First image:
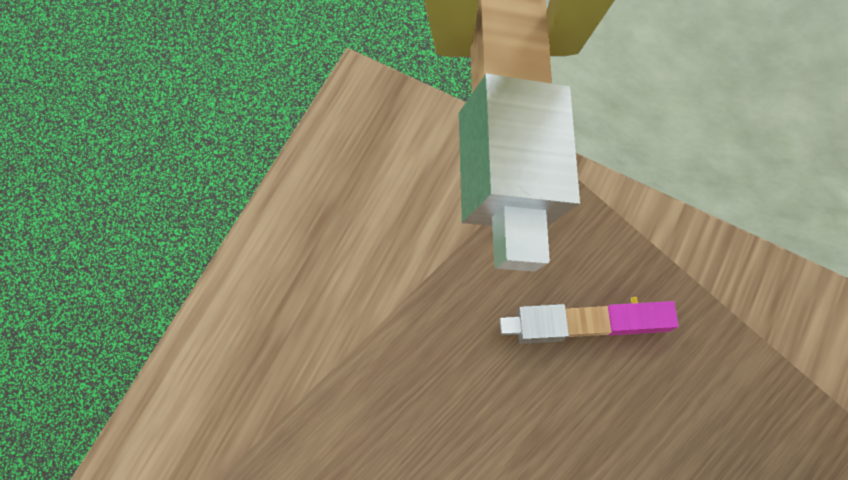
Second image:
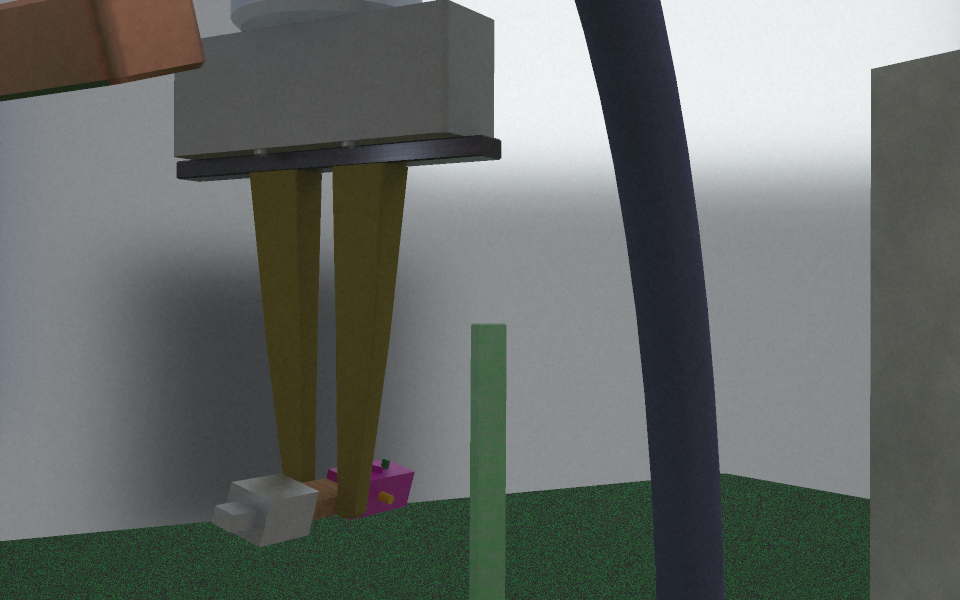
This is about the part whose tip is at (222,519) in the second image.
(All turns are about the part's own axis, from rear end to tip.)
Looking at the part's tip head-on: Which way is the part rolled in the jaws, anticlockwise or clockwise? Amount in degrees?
16 degrees clockwise
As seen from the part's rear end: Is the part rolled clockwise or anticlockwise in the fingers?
anticlockwise
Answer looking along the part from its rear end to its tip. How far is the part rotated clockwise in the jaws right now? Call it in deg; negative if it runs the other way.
-16
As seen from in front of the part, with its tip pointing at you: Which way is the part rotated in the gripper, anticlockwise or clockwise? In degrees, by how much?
16 degrees clockwise
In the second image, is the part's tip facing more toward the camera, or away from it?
toward
